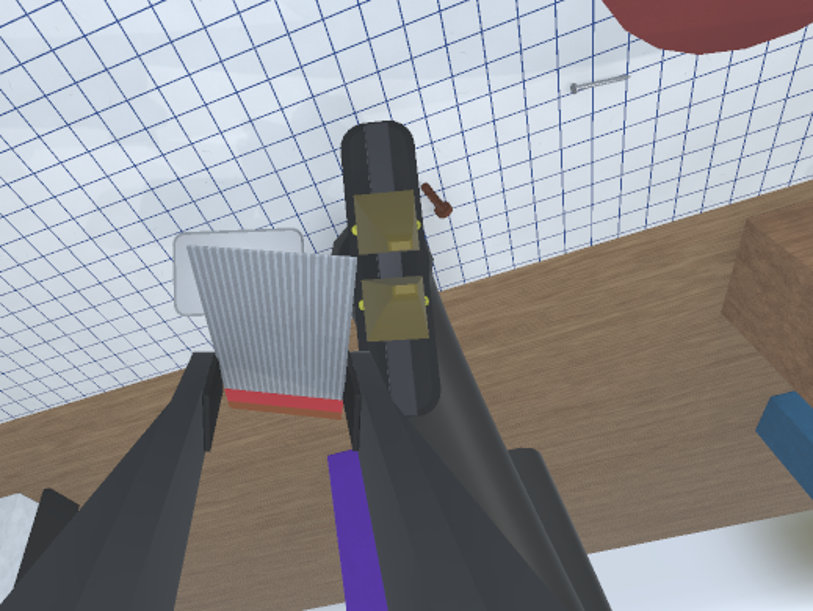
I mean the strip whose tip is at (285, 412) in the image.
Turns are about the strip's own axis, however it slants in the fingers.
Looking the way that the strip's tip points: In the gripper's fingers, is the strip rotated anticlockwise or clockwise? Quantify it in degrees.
7° clockwise
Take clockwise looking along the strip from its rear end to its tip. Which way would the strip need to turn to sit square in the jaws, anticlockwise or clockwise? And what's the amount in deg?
7° anticlockwise
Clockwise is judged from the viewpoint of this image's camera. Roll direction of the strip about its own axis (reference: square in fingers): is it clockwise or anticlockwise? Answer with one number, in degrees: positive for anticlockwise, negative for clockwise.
-7
